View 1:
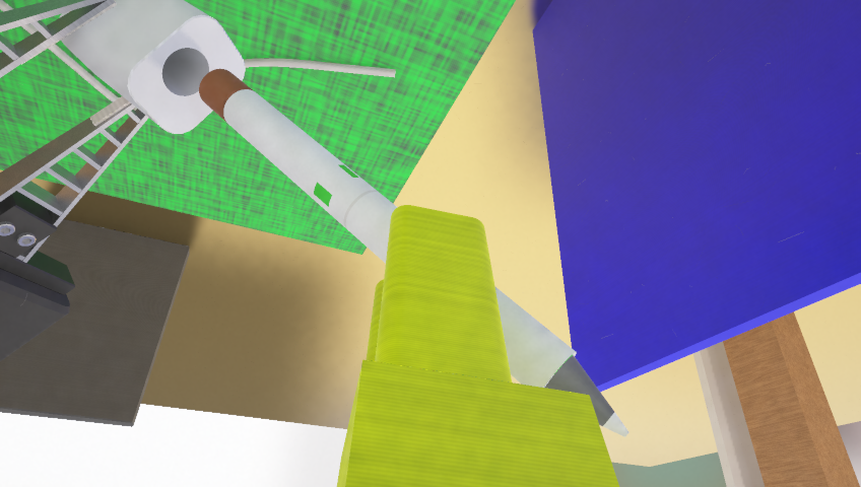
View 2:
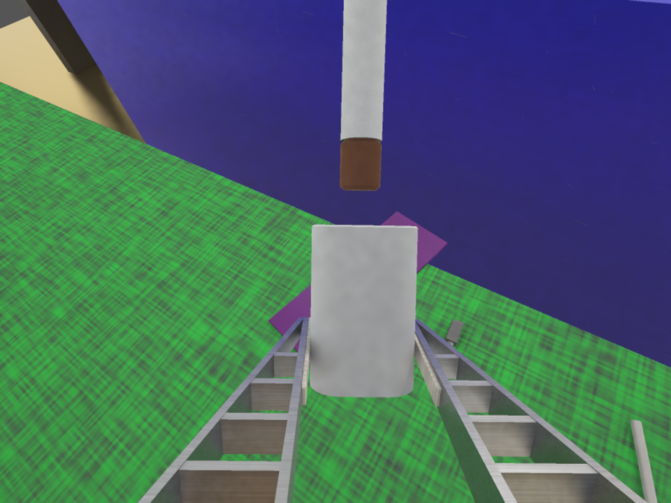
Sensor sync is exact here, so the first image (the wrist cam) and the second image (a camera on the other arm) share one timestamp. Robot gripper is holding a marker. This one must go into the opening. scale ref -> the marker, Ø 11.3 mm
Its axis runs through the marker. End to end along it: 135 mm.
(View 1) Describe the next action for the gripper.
Swing the marker's rear end 4° toward the top of the picture, pivoting on its leading end. Shift the marker 1.6 mm toward the bottom of the picture and 2.4 mm to the near side. Then guide it straight in.
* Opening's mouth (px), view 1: (186, 72)
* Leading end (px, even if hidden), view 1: (216, 86)
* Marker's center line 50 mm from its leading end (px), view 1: (326, 180)
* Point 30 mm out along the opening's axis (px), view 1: (250, 117)
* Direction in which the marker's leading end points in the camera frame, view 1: [-0.70, -0.58, 0.41]
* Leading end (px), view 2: (359, 190)
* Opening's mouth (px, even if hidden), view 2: (352, 225)
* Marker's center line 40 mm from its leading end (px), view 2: (364, 39)
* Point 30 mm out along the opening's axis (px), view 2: (354, 115)
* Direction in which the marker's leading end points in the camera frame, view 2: [-0.02, 0.99, 0.12]
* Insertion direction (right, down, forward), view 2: [-0.02, 1.00, 0.05]
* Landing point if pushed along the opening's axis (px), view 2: (359, 226)
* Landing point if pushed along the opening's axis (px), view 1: (196, 72)
